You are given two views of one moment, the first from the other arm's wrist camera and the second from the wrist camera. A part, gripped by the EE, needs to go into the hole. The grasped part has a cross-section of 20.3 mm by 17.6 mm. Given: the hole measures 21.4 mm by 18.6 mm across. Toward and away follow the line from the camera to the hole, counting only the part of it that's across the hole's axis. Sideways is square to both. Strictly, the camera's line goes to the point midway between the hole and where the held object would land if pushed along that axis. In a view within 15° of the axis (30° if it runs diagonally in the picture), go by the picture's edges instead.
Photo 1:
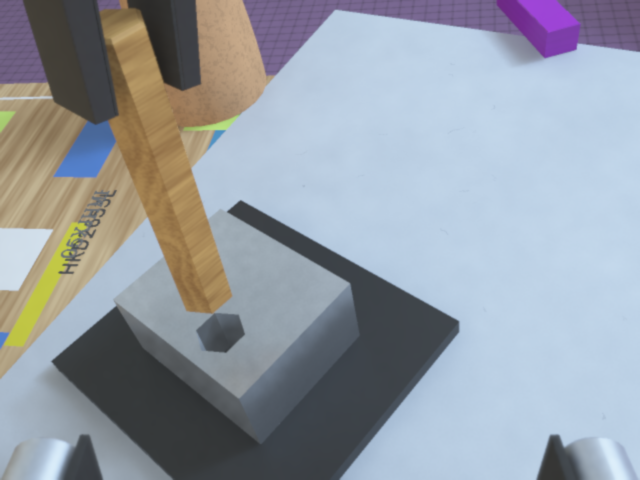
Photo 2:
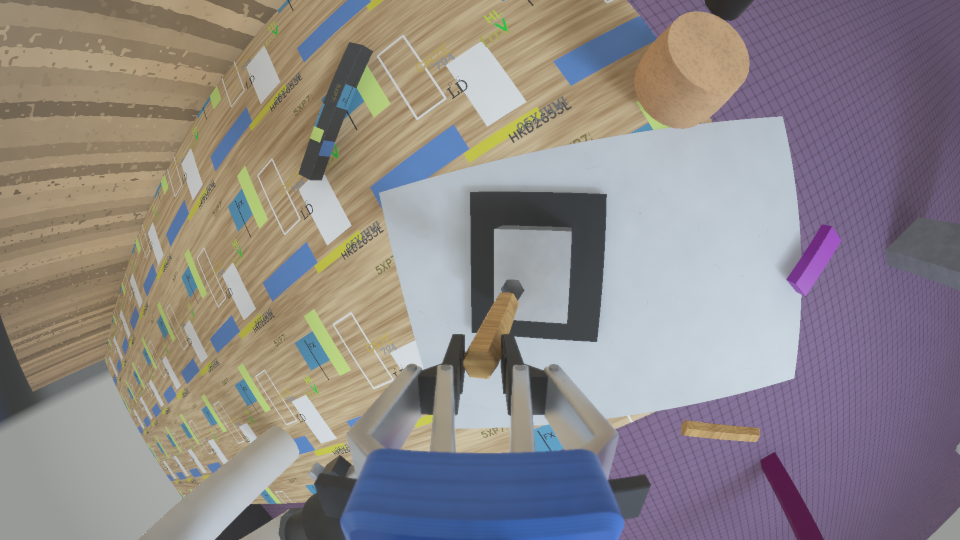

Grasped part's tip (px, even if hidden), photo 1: [207, 295]
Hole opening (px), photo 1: [220, 332]
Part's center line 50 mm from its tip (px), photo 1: [171, 196]
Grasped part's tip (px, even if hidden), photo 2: [506, 302]
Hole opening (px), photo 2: [512, 289]
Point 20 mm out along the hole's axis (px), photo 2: [508, 296]
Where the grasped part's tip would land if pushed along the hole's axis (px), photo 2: [512, 293]
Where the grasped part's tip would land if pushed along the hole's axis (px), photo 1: [225, 336]
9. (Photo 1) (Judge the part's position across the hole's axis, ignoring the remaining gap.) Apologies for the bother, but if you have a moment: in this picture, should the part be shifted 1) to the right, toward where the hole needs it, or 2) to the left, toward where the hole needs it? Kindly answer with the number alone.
2
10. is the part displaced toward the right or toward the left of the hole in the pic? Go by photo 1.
toward the right
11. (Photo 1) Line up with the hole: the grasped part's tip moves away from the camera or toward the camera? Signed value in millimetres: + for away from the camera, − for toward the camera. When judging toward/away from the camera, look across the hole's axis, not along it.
3.2
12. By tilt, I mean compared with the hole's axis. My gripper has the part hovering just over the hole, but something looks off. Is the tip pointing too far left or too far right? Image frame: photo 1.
Too far left.
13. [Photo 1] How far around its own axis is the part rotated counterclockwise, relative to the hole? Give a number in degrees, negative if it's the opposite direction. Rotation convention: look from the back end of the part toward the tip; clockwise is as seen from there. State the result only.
-0.2
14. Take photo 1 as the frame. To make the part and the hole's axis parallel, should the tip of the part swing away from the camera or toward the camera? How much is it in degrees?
Away, 1.2°
